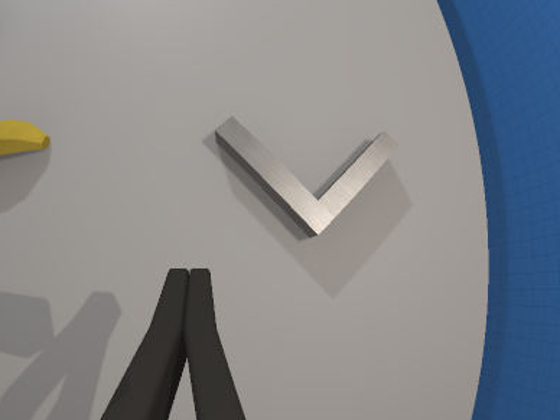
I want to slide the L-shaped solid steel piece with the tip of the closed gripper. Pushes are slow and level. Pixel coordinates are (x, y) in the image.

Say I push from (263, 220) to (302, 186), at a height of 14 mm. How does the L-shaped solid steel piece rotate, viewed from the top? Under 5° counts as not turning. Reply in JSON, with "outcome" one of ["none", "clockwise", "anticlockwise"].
{"outcome": "none"}
